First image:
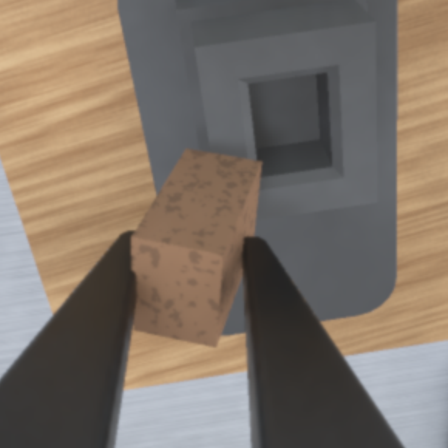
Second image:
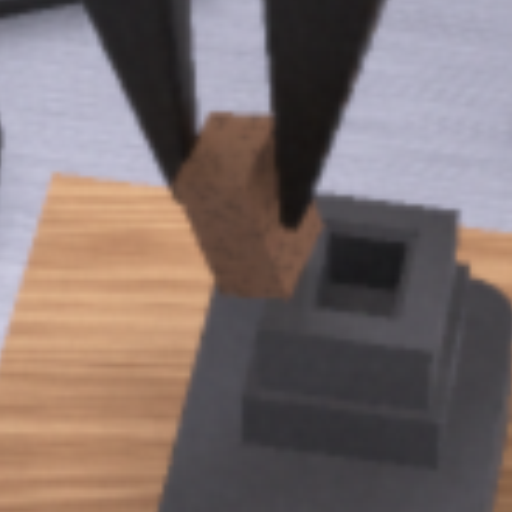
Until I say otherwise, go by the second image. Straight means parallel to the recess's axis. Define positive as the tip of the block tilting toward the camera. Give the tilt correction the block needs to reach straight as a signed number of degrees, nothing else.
-2
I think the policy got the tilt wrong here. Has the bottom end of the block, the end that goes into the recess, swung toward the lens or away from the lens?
toward
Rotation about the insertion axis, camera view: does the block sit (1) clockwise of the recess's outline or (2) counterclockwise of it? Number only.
1
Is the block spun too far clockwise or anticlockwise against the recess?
clockwise
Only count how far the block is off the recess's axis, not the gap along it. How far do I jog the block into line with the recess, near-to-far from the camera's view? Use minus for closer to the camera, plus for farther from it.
+4.8 mm
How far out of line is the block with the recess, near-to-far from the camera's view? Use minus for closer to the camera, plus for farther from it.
-4.8 mm
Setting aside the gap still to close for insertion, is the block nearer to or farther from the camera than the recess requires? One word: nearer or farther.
nearer
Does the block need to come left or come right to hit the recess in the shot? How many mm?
Right, 13.1 mm
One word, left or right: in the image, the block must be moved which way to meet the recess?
right
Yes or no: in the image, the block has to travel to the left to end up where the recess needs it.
No
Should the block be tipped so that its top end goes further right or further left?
right
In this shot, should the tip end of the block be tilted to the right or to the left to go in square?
It should be tilted to the left.
